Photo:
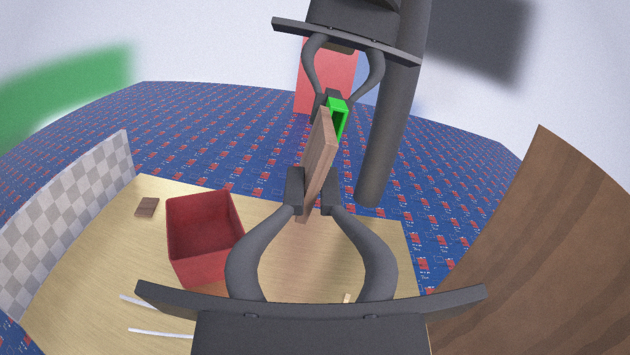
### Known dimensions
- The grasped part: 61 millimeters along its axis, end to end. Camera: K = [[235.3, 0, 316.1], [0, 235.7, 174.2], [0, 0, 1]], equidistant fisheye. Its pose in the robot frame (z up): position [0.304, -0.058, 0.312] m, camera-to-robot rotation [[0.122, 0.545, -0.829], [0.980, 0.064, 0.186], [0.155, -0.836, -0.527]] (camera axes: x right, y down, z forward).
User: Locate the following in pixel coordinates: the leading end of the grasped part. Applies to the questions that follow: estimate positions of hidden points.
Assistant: (313,136)

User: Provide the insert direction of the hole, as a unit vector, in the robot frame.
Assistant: [-0.99, 0.11, 0.02]

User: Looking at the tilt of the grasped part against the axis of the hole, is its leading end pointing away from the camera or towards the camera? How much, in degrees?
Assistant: 2° away

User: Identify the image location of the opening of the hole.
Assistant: (329,143)

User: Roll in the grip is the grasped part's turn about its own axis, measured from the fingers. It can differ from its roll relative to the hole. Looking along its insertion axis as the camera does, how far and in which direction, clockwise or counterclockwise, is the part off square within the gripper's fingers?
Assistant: It's 18° clockwise off square in the fingers.

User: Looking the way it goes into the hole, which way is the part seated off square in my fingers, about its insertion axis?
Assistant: Clockwise

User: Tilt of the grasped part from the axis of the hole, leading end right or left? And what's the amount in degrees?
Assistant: 1° left

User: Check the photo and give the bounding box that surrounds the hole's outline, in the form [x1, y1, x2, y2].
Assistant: [316, 111, 343, 172]

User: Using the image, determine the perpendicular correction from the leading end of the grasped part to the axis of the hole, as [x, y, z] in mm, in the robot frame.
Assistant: [1.2, 12.0, -3.9]

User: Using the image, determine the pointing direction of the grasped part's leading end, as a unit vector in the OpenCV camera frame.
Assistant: [-0.02, -0.52, 0.85]

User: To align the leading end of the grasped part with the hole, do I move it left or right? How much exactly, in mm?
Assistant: 10.8 mm right

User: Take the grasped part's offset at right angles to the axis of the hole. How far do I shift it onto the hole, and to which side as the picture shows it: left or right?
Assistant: 10.8 mm to the right

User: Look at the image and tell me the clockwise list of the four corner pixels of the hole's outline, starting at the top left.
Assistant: (333,111), (343,113), (325,172), (316,170)

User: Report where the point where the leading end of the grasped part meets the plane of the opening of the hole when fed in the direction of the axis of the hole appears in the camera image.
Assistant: (313,135)

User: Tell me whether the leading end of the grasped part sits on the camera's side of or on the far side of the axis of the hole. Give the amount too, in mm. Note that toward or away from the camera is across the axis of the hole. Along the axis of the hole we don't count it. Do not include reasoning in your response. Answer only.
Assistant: 6.6 mm to the camera's side

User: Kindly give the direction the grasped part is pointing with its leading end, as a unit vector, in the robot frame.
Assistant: [-0.99, 0.10, -0.02]

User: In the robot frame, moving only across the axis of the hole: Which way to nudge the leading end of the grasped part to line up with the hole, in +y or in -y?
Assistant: +y

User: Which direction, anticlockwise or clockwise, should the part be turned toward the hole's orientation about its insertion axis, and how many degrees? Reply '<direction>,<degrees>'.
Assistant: anticlockwise,5

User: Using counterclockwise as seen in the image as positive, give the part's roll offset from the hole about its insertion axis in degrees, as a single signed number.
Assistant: -5

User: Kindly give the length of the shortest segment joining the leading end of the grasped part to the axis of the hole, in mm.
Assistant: 12.6
